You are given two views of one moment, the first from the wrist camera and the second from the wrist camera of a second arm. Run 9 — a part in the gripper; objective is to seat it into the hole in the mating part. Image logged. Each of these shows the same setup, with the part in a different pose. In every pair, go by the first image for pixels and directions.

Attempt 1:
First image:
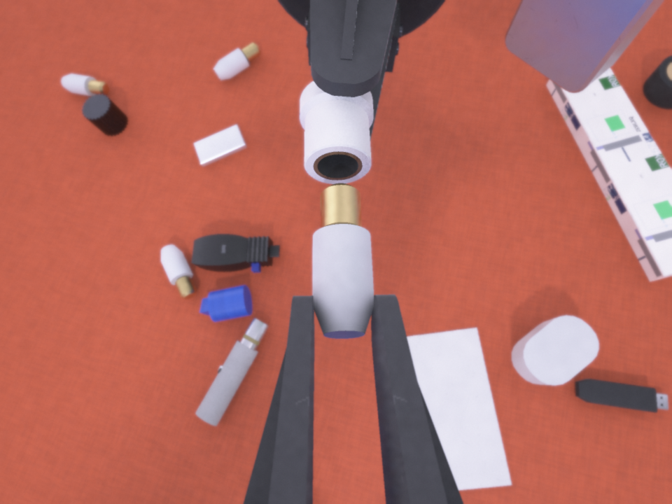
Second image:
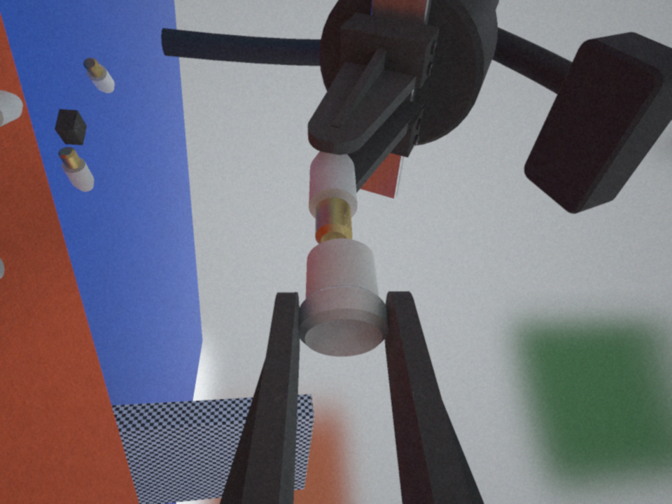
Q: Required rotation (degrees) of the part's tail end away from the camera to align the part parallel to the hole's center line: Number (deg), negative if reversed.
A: 0
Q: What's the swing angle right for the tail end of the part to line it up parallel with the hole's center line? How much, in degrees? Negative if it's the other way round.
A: 0
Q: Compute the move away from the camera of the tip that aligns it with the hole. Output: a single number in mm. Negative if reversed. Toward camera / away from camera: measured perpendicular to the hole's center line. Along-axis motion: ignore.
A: -1.7
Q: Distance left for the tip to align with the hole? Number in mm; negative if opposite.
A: 0.5

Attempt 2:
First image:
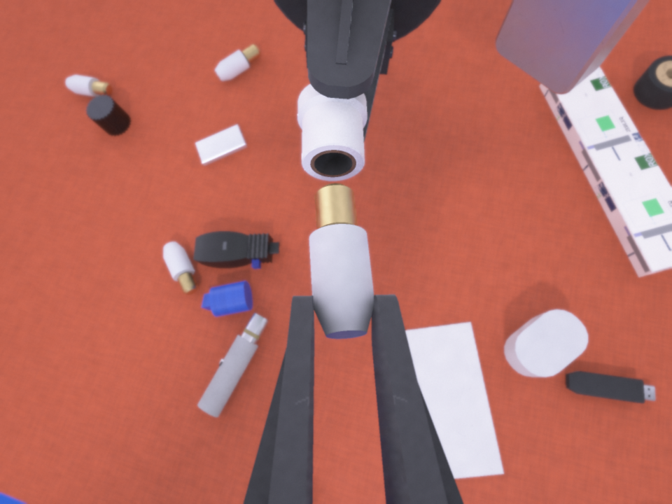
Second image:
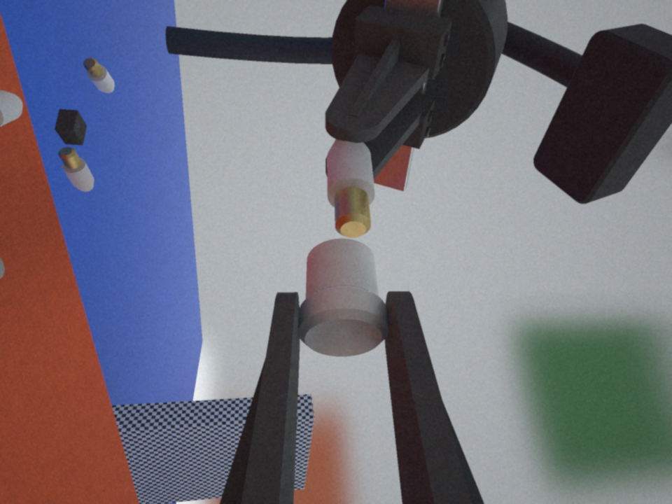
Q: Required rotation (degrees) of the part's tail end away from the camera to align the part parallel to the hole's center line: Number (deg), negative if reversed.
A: 0
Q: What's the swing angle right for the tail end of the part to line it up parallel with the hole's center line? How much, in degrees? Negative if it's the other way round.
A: -3
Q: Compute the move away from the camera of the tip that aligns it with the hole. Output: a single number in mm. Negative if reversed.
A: 4.0

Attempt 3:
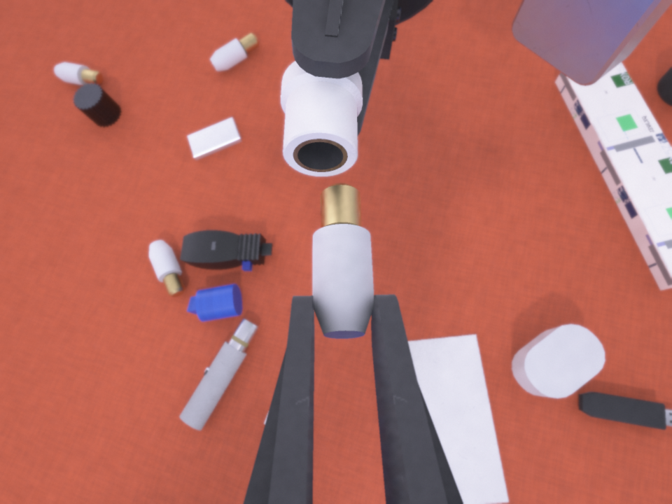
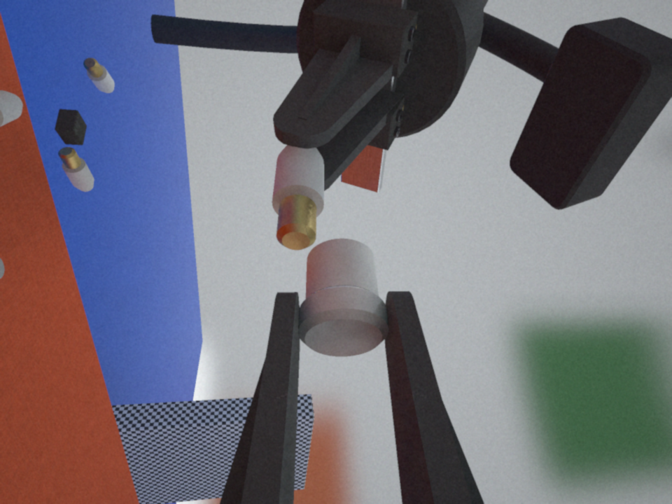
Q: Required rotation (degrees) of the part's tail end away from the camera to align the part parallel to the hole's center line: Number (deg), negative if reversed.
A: 0
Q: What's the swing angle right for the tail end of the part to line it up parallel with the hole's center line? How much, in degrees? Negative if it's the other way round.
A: -1
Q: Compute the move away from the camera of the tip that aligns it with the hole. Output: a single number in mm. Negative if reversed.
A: -12.0
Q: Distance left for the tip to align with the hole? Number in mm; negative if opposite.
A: 5.3
